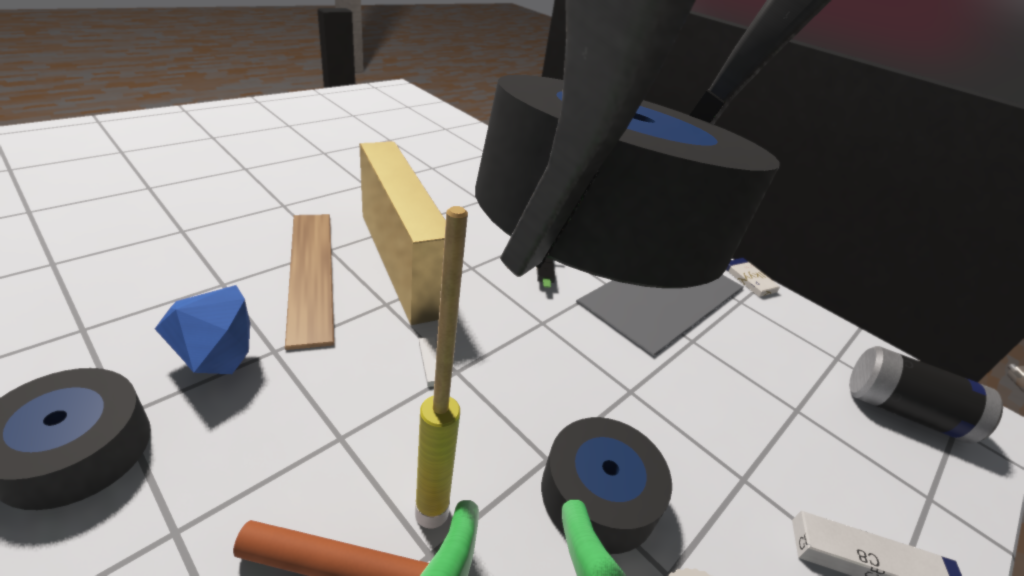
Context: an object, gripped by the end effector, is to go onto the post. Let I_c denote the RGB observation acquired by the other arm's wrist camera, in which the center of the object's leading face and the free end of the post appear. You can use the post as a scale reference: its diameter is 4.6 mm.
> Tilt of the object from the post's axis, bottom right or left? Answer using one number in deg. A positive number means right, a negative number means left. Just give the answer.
-5
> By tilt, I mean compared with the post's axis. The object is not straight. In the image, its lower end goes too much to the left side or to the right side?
left
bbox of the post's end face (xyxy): [449, 205, 465, 213]
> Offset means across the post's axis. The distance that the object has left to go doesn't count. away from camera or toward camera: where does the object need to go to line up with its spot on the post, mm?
away from camera, 13.5 mm
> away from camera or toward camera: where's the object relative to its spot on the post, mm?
toward camera, 13.5 mm
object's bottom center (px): (598, 221)
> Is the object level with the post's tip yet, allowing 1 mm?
no
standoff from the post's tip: 10.4 mm
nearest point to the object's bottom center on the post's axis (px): (461, 164)
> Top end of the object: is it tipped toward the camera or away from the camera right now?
away
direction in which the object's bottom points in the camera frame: [-0.24, 0.84, 0.49]
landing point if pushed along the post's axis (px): (585, 268)
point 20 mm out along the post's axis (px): (465, 116)
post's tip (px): (457, 209)
